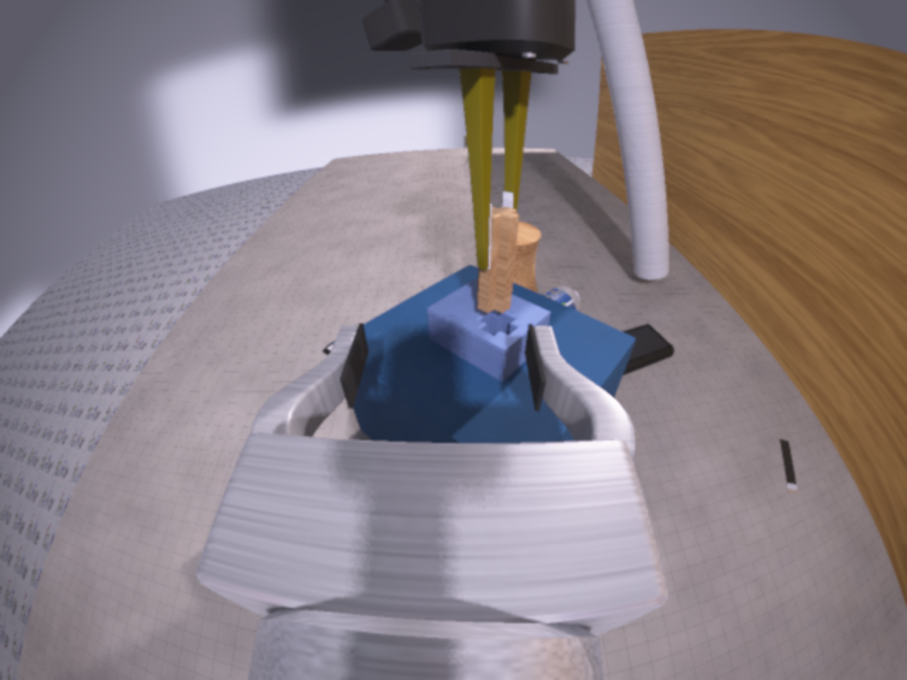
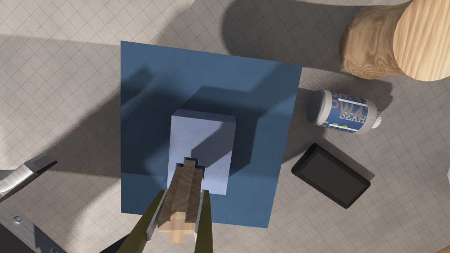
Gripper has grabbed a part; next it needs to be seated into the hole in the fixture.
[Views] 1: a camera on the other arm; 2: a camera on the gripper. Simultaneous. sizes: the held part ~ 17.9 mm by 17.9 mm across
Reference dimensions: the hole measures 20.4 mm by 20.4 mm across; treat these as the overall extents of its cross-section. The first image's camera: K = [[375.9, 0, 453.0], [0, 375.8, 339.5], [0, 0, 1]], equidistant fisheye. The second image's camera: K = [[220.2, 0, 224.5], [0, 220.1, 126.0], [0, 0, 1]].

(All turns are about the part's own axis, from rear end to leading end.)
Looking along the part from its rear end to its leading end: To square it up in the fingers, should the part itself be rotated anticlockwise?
Yes
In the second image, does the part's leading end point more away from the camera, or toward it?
Away
